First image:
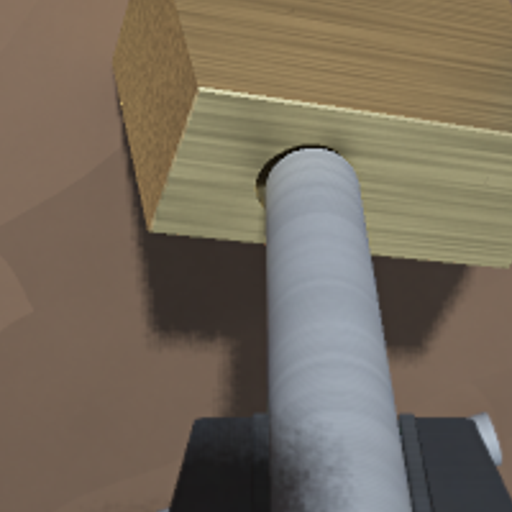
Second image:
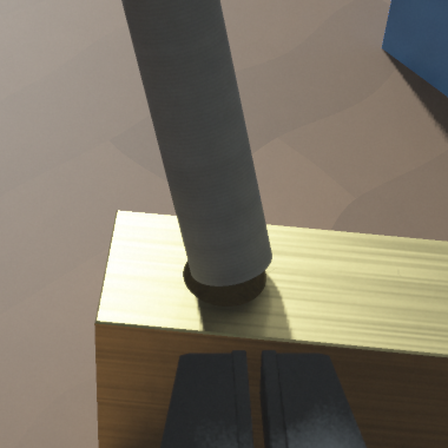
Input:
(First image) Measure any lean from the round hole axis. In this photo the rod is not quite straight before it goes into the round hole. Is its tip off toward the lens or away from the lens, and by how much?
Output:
Away from the lens, 20°
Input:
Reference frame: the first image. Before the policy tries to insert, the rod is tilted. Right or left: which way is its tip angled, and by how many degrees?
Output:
Right, 6 degrees
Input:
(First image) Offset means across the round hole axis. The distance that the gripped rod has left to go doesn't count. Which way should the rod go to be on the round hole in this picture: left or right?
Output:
left
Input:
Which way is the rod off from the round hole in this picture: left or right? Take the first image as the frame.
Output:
right
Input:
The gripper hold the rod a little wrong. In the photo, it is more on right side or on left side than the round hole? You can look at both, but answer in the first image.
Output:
Right side
